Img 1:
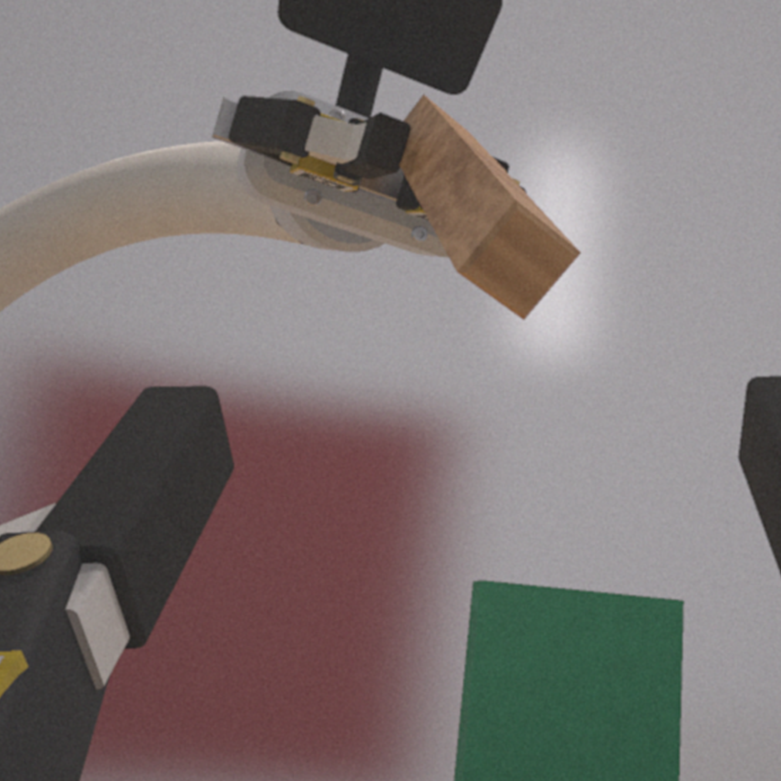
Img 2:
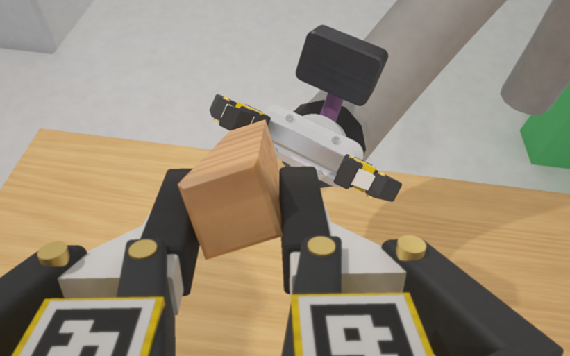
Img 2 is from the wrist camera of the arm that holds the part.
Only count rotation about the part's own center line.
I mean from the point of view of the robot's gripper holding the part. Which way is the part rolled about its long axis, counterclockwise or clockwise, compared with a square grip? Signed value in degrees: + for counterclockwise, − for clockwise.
17
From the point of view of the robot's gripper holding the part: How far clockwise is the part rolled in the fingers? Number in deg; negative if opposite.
-17
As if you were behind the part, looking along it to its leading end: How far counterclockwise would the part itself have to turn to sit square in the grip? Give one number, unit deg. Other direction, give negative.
-17
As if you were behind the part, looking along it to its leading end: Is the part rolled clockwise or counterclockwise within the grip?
counterclockwise
